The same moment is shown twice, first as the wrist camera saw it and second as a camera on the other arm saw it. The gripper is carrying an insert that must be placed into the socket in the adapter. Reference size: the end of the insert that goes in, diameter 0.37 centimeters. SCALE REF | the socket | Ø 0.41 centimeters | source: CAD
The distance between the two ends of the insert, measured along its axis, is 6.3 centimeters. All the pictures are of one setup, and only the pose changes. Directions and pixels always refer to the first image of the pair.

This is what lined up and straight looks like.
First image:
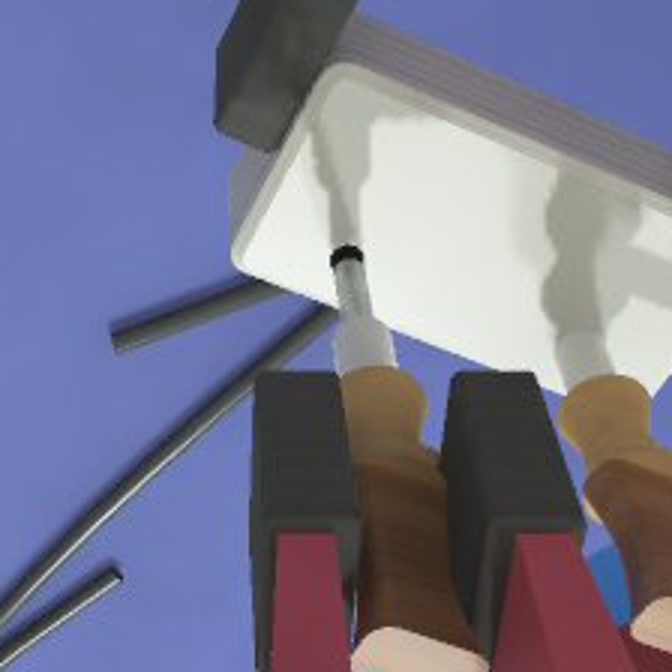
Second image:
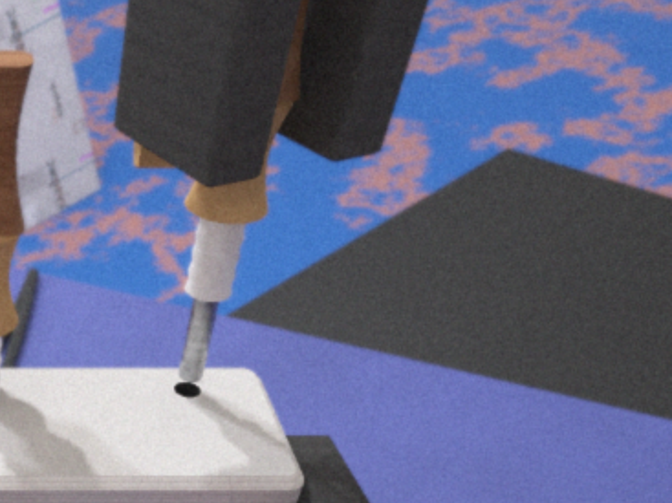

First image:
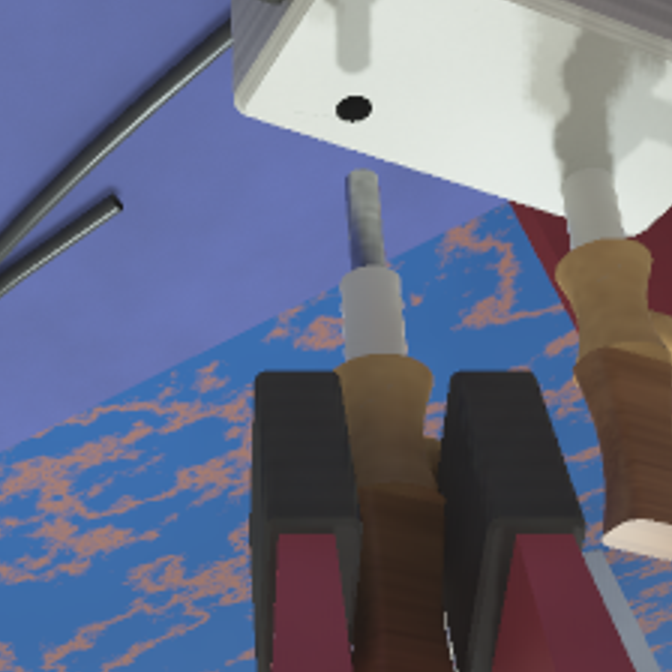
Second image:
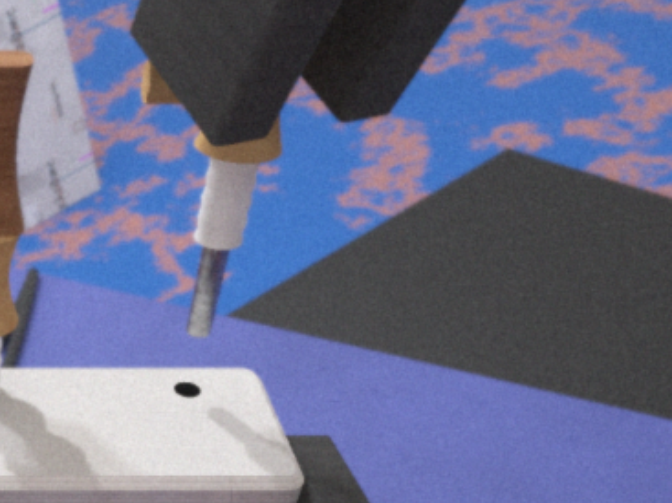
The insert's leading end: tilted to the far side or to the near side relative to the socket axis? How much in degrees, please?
0 deg

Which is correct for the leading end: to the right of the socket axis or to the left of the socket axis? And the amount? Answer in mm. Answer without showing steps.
0 mm

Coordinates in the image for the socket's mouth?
[353, 109]

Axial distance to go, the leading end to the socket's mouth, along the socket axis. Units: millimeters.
10 mm

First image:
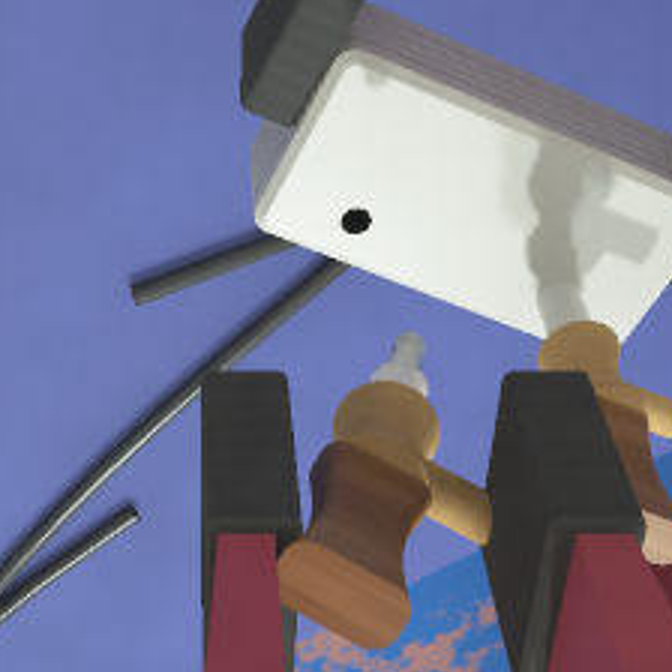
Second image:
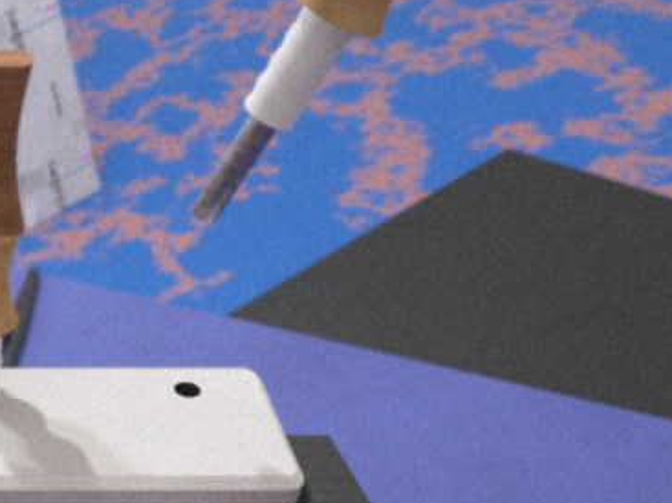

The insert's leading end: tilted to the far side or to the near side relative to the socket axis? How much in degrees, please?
Far side, 19 deg

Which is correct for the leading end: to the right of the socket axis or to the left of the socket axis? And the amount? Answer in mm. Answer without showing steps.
Right, 4 mm

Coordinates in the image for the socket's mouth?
[356, 221]

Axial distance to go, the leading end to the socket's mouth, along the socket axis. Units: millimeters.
29 mm

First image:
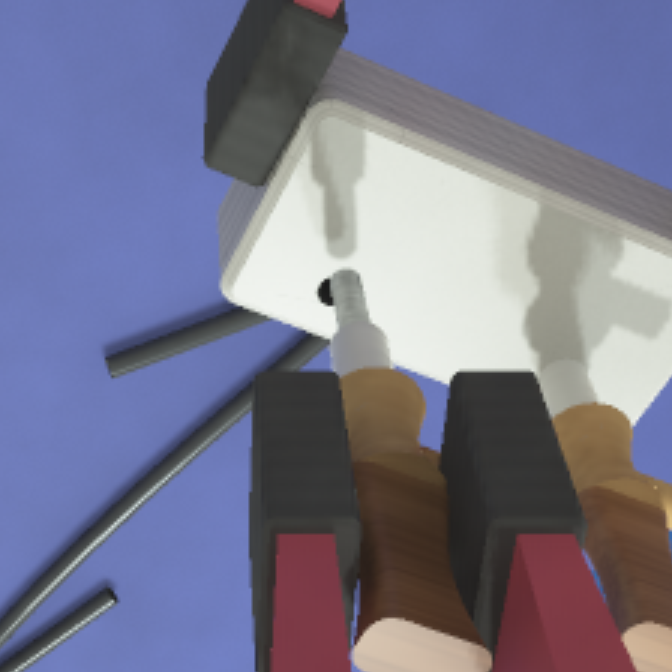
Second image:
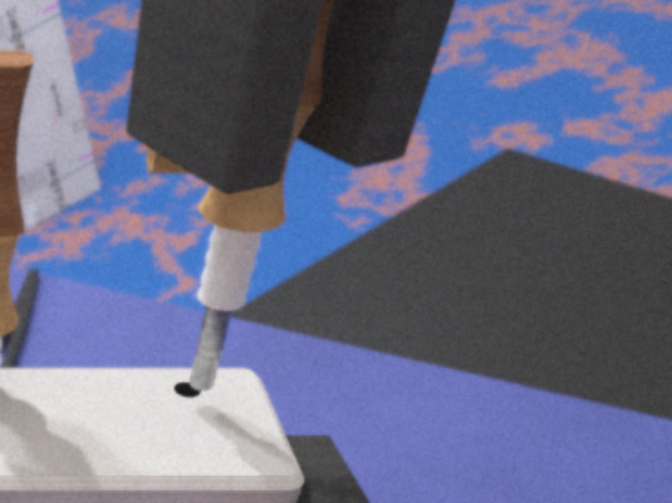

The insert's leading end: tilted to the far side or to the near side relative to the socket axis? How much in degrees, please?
Far side, 1 deg

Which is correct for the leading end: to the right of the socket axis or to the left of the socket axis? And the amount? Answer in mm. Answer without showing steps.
Right, 1 mm

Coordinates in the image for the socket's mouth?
[334, 291]

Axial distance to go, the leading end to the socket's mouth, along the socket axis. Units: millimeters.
4 mm

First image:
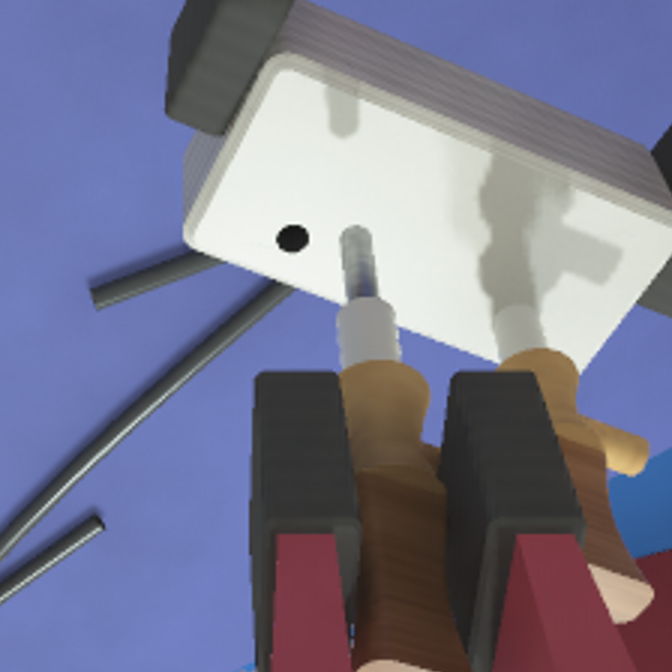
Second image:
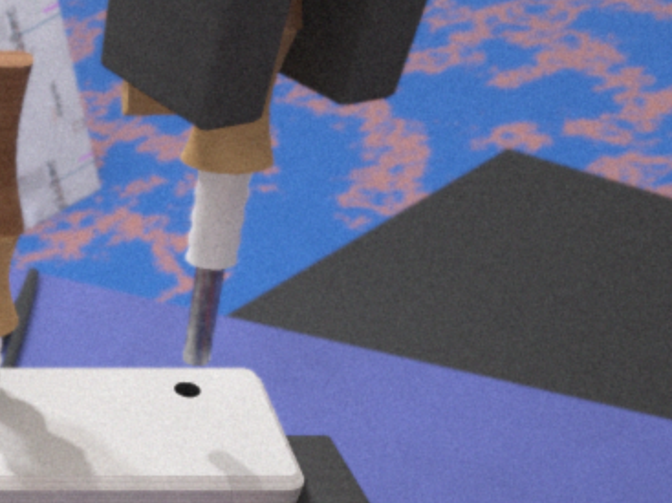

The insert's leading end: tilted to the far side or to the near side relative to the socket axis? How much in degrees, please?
Near side, 5 deg

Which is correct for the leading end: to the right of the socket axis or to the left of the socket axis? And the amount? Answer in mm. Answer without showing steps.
Right, 7 mm

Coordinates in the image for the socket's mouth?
[292, 238]

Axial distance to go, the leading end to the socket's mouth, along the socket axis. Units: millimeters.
12 mm
